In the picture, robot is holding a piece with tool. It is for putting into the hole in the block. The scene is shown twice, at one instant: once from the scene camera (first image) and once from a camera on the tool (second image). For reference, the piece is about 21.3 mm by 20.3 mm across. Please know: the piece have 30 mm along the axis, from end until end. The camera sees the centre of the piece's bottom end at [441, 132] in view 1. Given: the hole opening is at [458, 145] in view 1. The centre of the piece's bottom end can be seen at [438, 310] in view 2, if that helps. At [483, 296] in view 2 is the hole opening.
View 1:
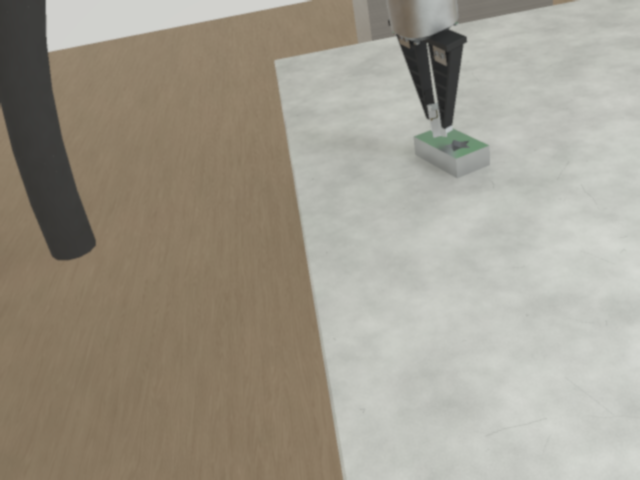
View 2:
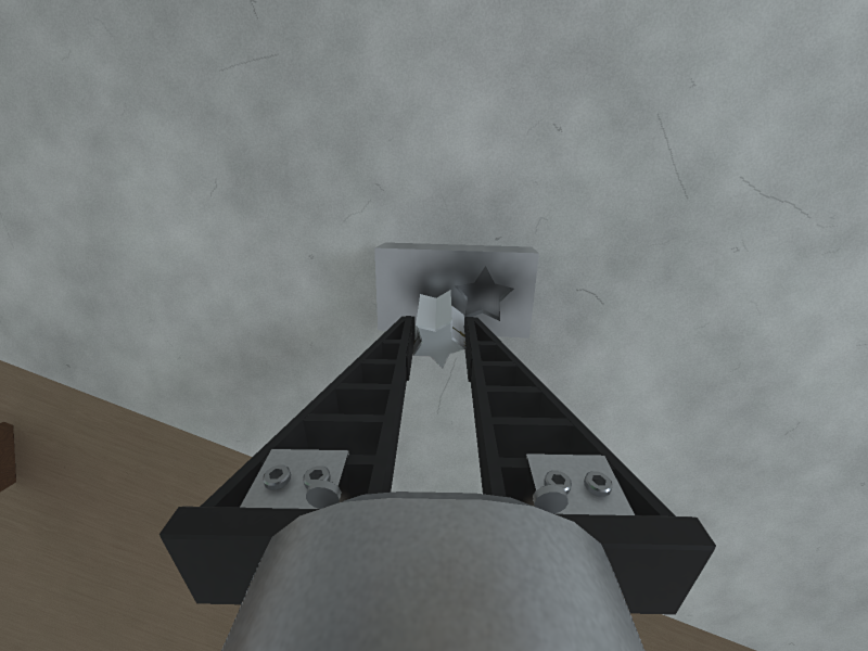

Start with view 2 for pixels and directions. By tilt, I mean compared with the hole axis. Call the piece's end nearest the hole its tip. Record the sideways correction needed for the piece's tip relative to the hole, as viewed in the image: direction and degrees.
Right, 5°
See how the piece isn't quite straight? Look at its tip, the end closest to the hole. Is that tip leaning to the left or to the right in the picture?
Left
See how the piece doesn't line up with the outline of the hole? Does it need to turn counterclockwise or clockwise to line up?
counterclockwise
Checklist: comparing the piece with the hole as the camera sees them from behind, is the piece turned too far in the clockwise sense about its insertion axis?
Yes
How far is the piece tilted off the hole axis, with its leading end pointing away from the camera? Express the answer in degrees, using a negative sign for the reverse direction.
-7
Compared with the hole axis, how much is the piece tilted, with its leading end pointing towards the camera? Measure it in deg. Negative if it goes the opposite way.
7
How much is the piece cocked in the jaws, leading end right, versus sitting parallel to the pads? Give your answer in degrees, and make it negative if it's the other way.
0
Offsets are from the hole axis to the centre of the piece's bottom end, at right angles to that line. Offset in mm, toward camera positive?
-6.2 mm
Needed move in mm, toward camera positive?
6.2 mm
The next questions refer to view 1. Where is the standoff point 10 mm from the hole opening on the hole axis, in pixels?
[457, 135]
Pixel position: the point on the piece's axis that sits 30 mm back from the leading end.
[437, 106]
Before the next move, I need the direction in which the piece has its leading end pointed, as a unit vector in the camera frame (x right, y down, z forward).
[0.24, 0.74, 0.63]
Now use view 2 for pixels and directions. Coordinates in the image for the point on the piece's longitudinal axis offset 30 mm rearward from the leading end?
[437, 344]
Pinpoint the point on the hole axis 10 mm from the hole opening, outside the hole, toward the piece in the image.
[484, 302]
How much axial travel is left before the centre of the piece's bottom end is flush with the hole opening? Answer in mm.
8.7 mm
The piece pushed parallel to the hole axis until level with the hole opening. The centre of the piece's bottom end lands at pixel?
[440, 305]
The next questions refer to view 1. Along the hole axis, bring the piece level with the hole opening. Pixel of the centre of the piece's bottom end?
[442, 140]
